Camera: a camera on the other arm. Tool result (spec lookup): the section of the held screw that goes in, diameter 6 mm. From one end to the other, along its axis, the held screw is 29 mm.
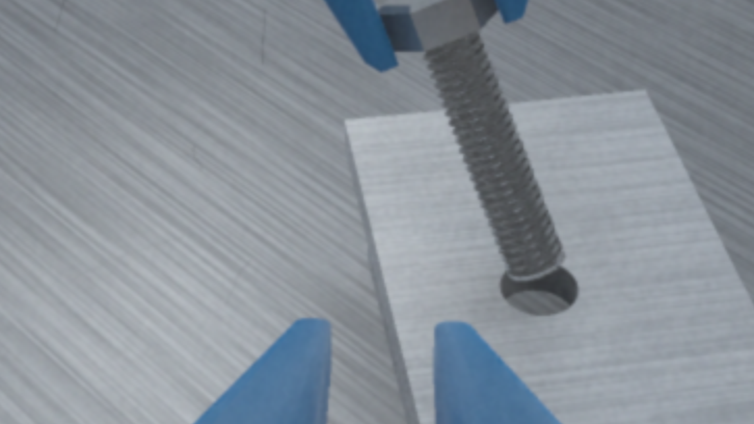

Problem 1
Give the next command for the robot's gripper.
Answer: Tilt the held screw's tail end 24° right and 18° closer to the camera, pivoting on its lower end. Move the held screw 1 mm closer to the camera. Then push it straight in.
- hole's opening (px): (539, 287)
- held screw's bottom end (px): (537, 266)
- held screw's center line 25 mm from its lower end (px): (445, 27)
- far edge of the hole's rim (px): (541, 260)
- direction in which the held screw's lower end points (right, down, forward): [0.36, 0.91, 0.21]
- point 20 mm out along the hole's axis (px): (553, 122)
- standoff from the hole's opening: 2 mm
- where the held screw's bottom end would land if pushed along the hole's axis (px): (536, 278)
